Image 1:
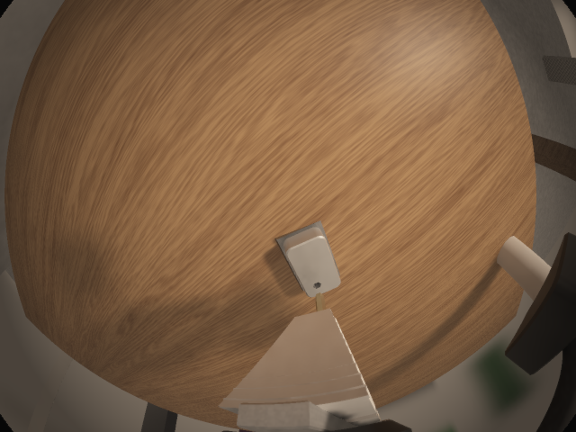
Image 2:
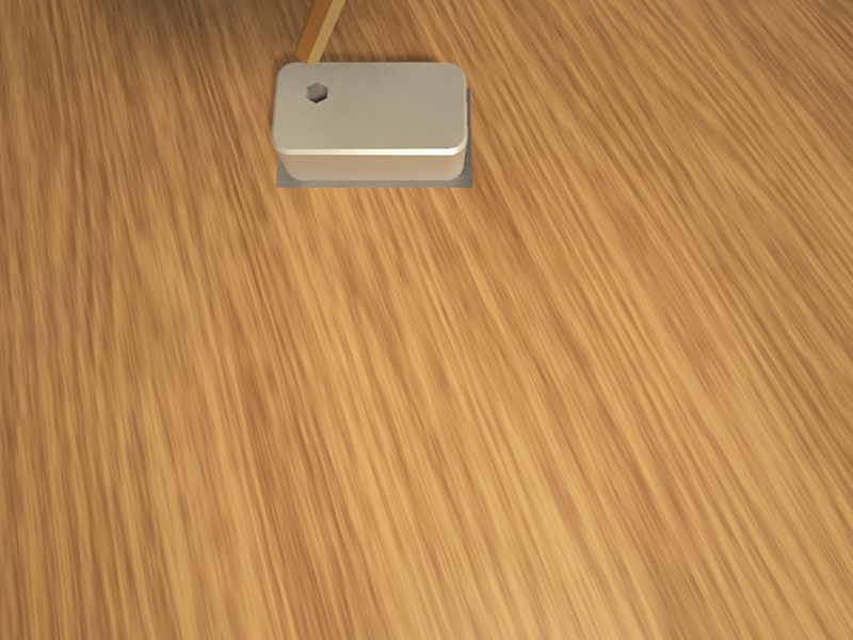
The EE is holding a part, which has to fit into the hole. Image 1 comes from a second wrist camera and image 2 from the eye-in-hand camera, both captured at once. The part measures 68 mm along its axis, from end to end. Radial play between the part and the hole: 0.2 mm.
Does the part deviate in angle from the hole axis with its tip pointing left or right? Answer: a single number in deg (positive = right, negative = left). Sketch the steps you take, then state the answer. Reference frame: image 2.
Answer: Tip at x=306, y=55
10 mm back along its center line: x=319, y=24
If it were straight, that would be at x=295, y=20
The difference has a component of 21.7 px right
At about 4.42 px/mm, that's 21.7 / 4.42 = 4.9 mm
Its tail end leans asin(4.9 / 10) = 29° that way, so its tip points left
=> -29
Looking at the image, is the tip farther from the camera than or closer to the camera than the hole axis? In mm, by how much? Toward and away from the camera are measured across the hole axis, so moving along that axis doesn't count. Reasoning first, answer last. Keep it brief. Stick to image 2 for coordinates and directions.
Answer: Image 2: tip at x=306, y=55, hole at x=316, y=92
Image 1: tip at x=319, y=296, hole at x=317, y=285
Let g be the gap along the axis, d the offset away from image 2's camera, and s the offset to the right in image 2
s ≈ 0.5 mm
In image 2 it looks 8.4 mm out along the axis: 0.66 g + 0.76 d = 8.4
In image 1 it looks -1.4 mm across the axis (right is positive): -0.93 d - 0.36 s = -1.4
Solving: g = 11.2 mm, d = 1.3 mm
=> farther, 1.3 mm
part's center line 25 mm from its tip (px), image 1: x=321, y=309
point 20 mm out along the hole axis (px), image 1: x=324, y=304
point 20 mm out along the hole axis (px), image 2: x=296, y=30
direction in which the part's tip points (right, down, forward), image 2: [-0.50, 0.23, 0.83]
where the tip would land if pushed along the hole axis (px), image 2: x=317, y=88
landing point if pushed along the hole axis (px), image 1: x=315, y=286
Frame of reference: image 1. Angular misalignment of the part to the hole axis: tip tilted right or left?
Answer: right
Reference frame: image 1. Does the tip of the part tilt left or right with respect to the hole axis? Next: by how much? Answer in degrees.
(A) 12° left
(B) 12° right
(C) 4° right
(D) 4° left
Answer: C
